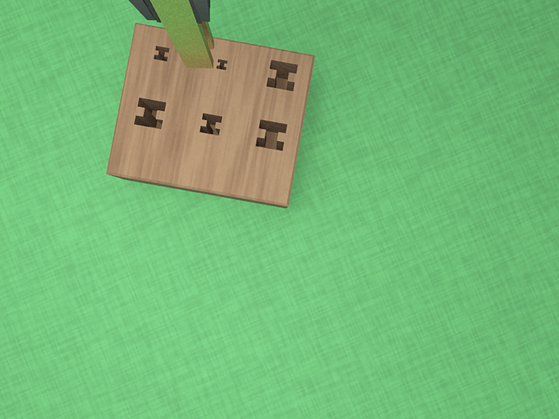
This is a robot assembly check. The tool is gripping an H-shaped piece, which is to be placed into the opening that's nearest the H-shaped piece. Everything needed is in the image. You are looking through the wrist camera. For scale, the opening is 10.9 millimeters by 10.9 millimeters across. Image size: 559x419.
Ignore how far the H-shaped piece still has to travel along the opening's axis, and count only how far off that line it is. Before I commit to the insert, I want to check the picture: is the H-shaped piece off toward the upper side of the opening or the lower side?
It's off toward the upper side in the picture.
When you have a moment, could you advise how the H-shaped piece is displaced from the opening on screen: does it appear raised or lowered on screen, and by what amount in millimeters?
Raised, 7.4 mm
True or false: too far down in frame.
False
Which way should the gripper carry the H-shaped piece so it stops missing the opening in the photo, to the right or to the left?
It should carry it to the left.
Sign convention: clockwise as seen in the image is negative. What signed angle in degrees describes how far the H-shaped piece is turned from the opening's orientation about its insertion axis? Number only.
9
